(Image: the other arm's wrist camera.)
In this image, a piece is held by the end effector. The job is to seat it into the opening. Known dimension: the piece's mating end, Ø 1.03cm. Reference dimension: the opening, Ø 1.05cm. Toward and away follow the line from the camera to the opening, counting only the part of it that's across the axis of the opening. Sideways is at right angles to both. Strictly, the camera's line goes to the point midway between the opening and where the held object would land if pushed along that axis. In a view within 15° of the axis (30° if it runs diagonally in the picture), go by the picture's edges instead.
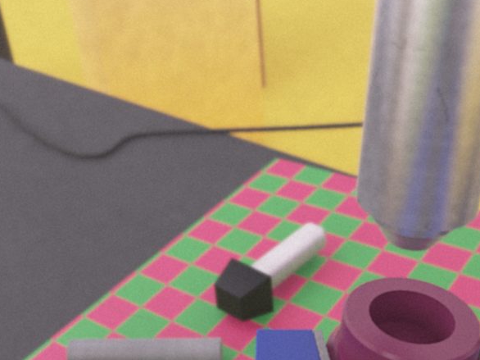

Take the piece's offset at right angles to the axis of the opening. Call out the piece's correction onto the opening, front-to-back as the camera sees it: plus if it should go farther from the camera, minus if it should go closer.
-4 mm
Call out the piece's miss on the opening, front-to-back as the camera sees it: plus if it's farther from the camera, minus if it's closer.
+4 mm
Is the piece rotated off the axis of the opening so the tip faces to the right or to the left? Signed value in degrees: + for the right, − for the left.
1
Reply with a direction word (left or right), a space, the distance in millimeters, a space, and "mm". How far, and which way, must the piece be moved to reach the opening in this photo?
right 2 mm
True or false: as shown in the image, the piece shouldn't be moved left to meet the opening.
True
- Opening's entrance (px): [411, 315]
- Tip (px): [410, 237]
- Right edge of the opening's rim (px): [455, 325]
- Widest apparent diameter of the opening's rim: 88 px
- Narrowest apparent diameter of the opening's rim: 51 px
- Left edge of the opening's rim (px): [369, 306]
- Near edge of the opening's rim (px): [406, 342]
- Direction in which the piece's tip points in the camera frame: [0.02, 0.87, 0.48]
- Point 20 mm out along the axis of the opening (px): [439, 175]
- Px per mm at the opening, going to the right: 8.4
